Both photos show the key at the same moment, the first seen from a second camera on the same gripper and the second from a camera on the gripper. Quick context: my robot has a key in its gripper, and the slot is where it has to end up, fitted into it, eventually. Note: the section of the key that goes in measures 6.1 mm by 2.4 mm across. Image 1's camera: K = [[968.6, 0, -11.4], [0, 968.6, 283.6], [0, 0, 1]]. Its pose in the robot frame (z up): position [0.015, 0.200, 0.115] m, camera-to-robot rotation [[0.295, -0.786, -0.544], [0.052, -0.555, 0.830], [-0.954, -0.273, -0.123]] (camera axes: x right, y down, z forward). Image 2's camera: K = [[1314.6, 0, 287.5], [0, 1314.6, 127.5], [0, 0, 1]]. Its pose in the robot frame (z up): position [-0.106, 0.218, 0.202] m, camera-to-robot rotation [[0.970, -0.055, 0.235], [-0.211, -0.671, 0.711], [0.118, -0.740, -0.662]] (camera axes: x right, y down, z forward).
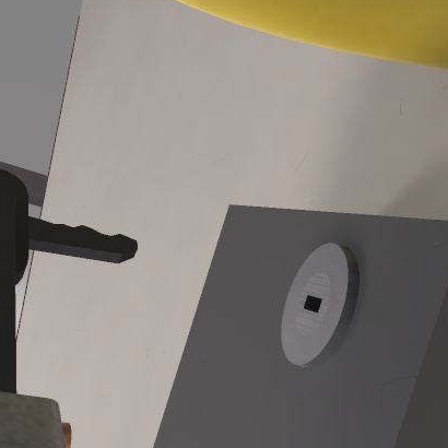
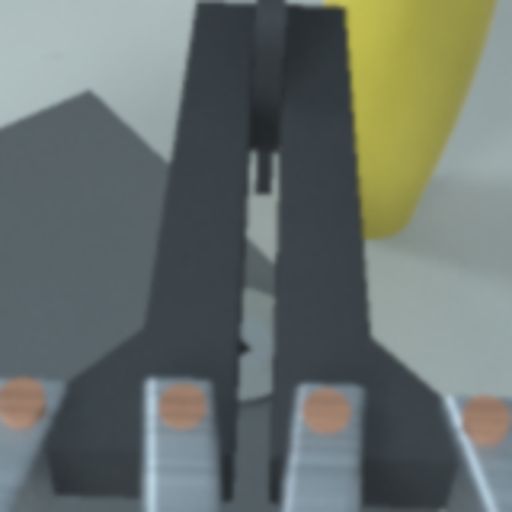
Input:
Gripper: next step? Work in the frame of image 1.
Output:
Swing the key's rear end 7.1 degrees toward the top of the picture, pivoting on its tip. Turn it 41.8 degrees anticlockwise, as seen from its rear end. Shift the key 1 mm away from the viewer. Then guide it straight in.
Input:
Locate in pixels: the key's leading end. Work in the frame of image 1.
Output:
(135, 249)
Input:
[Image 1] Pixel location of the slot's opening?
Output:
(312, 303)
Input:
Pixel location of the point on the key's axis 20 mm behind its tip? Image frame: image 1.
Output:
(25, 231)
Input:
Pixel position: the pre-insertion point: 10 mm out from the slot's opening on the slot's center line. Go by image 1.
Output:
(262, 288)
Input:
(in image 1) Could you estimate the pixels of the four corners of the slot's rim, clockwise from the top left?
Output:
(307, 294), (322, 299), (318, 313), (303, 308)
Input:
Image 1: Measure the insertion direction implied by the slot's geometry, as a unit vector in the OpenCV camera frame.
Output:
[0.95, 0.27, 0.12]
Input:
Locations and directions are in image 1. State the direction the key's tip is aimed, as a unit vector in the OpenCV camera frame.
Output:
[0.98, 0.15, 0.14]
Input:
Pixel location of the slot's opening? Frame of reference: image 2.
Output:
(234, 340)
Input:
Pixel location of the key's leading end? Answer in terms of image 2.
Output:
(263, 190)
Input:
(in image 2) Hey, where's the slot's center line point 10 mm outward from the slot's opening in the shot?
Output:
(239, 300)
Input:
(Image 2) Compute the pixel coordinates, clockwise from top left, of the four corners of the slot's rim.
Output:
(215, 331), (228, 324), (252, 349), (240, 357)
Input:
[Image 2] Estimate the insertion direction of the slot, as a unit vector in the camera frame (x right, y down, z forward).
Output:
[-0.12, 0.74, 0.66]
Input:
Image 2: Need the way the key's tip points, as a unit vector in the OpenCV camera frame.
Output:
[-0.04, 0.67, 0.74]
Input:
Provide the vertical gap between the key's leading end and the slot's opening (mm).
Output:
35 mm
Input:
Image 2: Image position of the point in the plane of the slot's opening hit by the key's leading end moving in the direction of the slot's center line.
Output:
(240, 344)
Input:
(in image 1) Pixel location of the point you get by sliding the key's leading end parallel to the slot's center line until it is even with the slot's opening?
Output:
(316, 302)
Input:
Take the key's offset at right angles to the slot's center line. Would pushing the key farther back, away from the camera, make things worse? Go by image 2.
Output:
No
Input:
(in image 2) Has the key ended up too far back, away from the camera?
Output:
No
